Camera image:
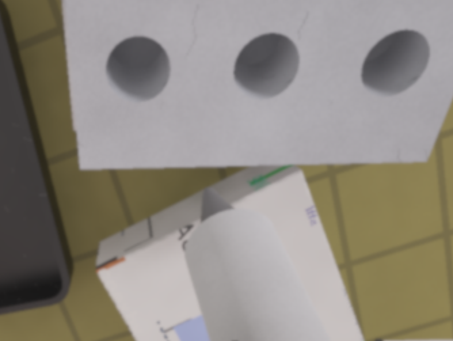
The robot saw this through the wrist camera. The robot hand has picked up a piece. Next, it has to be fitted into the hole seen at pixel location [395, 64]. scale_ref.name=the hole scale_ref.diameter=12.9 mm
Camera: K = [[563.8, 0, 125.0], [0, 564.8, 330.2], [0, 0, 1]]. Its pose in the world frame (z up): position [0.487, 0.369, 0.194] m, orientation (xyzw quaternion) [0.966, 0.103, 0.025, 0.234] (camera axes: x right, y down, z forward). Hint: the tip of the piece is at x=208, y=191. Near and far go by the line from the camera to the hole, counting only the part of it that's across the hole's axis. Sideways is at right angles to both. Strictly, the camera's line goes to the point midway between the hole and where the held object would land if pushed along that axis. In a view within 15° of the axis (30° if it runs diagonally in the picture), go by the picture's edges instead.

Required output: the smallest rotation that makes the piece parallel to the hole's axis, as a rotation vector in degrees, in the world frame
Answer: [1, -6, -2]
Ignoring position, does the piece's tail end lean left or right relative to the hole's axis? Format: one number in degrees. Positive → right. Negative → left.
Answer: 5
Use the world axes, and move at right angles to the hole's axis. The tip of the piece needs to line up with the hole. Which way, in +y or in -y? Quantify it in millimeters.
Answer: +y, 27 mm
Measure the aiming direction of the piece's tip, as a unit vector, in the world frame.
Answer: [-0.19, 0.30, -0.94]
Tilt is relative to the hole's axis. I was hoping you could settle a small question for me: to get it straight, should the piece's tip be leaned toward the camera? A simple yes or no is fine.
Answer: No
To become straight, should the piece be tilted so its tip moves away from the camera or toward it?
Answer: It should be tilted so its tip moves away from the camera.
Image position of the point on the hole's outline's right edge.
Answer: x=429, y=45
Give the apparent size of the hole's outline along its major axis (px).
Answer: 79 px
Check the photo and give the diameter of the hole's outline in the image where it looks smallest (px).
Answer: 55 px
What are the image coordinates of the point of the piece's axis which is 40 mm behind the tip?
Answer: x=263, y=331
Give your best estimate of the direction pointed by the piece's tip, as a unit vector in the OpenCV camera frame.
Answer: [-0.12, -0.72, 0.68]
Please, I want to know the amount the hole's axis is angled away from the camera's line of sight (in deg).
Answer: 32°
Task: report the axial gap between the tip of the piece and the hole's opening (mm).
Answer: 13 mm
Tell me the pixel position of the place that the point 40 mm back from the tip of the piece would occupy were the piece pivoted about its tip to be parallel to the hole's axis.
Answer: x=235, y=332
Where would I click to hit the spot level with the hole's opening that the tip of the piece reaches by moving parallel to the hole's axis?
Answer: x=201, y=158
